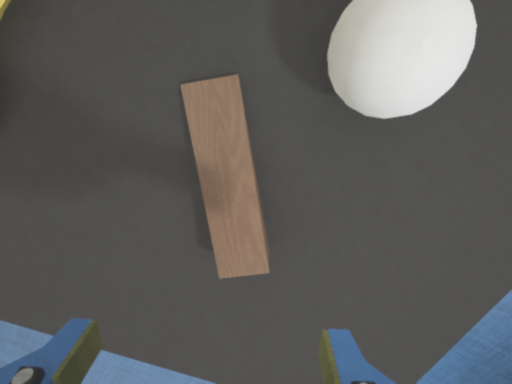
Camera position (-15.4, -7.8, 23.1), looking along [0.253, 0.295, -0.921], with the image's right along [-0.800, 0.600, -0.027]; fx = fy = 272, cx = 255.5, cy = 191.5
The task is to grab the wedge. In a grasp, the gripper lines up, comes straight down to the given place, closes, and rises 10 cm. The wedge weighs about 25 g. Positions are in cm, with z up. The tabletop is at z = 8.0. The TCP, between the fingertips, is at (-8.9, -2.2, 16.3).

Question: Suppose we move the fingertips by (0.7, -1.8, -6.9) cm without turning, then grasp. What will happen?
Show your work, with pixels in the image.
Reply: Open fingertips: (134, 216) and (269, 220)
Their height above the table: 1.4 cm
Way in: clear.
The fingers overlap it by 0.4 cm from their tips.
Width at the pads: 2.9 cm
Once gripped, the pads press on it head-on.
Weight: about 25 g
Center of mass: (233, 203), 0.7 cm horizontally from the middle of where it's gripped
The pads can hold that.
Answer: It's held firmly, and lifts cleanly.

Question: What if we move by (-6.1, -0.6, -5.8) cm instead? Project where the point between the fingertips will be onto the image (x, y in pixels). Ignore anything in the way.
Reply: (319, 172)
